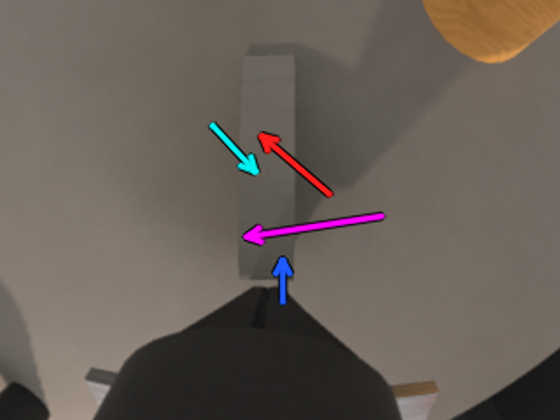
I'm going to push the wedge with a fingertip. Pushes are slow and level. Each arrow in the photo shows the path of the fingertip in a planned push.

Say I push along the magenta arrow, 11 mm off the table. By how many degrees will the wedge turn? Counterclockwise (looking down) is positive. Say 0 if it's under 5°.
-39
